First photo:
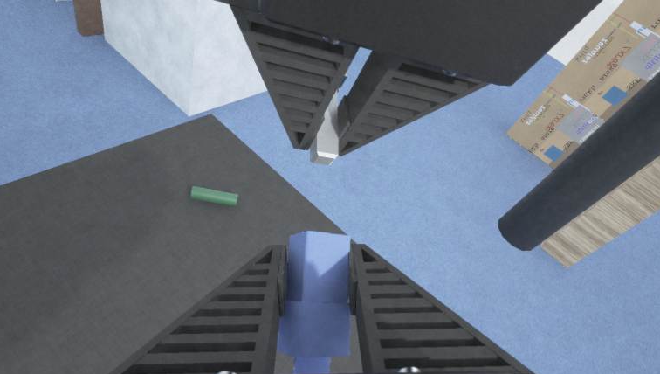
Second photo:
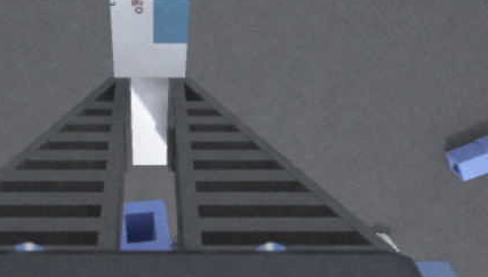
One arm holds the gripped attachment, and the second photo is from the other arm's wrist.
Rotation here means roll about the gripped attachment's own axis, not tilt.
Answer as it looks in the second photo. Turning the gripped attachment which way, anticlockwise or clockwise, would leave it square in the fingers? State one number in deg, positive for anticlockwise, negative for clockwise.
-25
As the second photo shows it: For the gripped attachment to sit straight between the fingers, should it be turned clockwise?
yes
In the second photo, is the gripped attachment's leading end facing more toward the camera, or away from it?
toward
